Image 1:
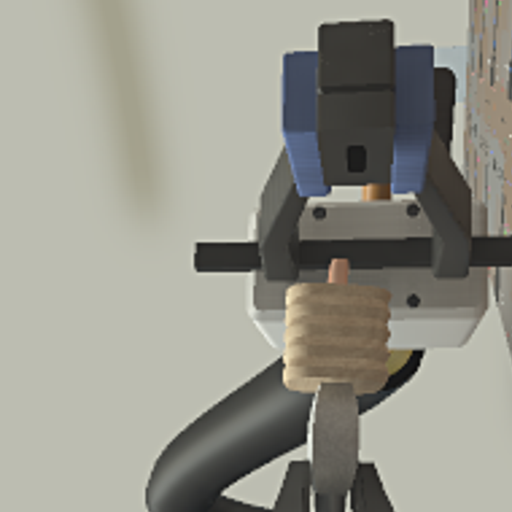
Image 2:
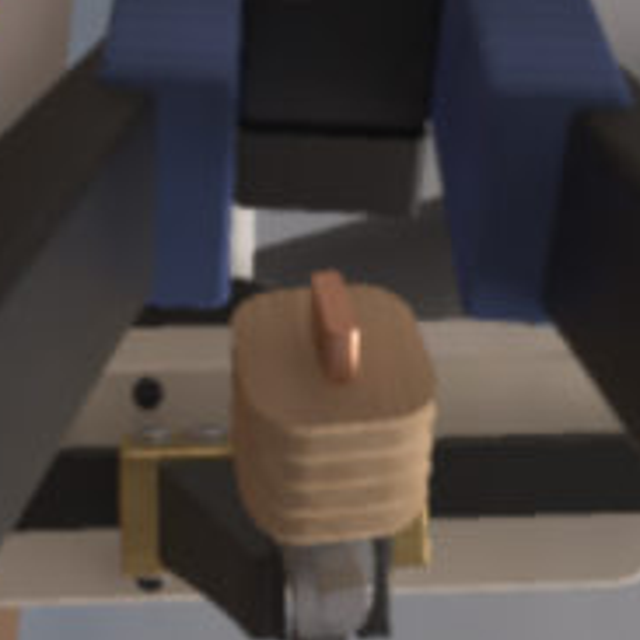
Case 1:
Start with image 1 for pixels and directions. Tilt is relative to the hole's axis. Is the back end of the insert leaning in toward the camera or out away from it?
away
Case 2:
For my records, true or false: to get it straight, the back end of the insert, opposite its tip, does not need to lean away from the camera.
True
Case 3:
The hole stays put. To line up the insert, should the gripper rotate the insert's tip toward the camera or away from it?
Rotate the tip 2° away from the camera.
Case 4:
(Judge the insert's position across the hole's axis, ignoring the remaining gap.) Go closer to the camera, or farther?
Farther.
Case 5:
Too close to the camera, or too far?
Too close.
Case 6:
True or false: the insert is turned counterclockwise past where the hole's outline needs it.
False
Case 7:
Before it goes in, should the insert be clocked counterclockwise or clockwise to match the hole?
counterclockwise
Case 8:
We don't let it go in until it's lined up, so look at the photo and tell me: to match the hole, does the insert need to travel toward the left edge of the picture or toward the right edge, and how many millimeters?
Toward the right edge, 3.3 mm
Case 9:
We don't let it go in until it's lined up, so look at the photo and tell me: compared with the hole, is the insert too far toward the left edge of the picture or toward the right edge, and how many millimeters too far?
Toward the left edge, 3.3 mm
